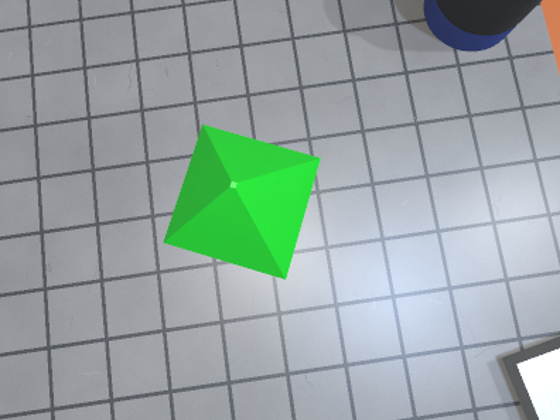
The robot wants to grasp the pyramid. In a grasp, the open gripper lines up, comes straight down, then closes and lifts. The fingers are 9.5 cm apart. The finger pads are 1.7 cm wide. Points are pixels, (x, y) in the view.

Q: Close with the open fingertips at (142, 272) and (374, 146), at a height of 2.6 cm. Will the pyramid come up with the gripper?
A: No.
